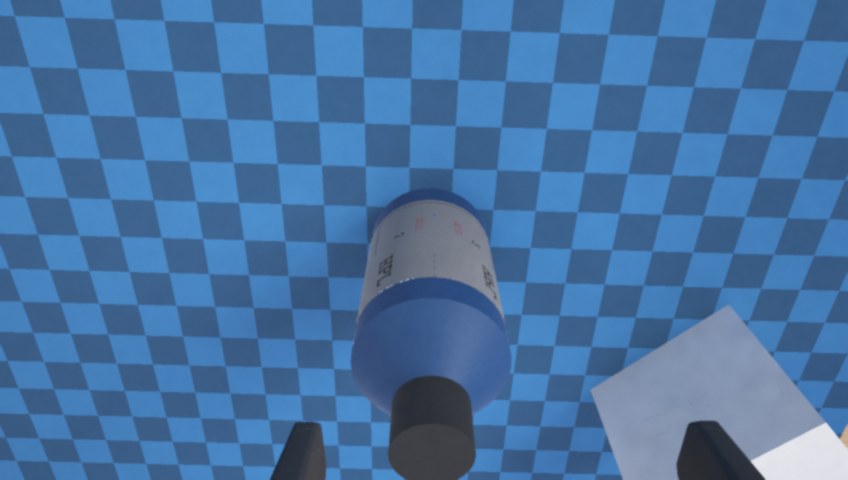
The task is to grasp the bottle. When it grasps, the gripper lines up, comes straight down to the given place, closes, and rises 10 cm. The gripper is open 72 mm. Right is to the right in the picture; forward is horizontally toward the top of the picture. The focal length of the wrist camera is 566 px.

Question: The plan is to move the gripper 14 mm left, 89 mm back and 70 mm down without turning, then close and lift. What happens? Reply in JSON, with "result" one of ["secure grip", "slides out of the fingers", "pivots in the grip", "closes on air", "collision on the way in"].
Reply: {"result": "closes on air"}

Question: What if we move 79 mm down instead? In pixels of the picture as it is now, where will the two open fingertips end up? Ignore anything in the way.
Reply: [362, 253] and [585, 252]

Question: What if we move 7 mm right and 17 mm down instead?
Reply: [368, 385] and [684, 384]

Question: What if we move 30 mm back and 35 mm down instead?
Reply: [352, 422] and [608, 421]
